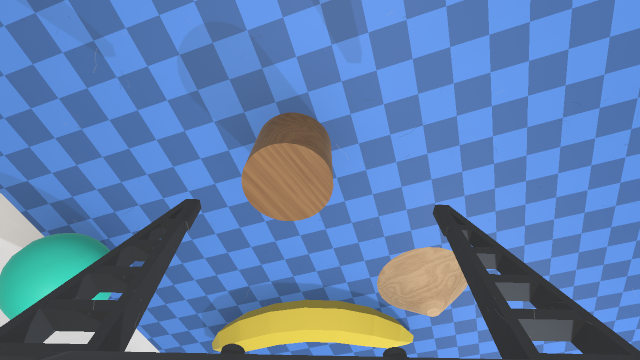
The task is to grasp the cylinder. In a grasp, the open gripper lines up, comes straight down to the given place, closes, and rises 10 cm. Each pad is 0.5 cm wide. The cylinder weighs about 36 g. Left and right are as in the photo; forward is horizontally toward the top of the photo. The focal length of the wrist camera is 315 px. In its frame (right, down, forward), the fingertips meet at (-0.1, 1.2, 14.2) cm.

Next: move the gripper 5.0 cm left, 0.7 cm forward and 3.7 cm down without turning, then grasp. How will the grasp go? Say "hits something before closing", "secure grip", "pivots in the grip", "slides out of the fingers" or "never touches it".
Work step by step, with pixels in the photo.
Open fingertips: (128, 153) and (322, 157)
Their height above the table: 1.5 cm
Way in: a finger hits the cylinder at (323, 186).
Answer: hits something before closing

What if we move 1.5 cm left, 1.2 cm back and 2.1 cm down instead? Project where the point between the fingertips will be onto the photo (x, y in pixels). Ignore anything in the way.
(289, 202)

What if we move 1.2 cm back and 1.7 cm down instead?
(317, 205)

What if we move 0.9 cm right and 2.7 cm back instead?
(334, 250)
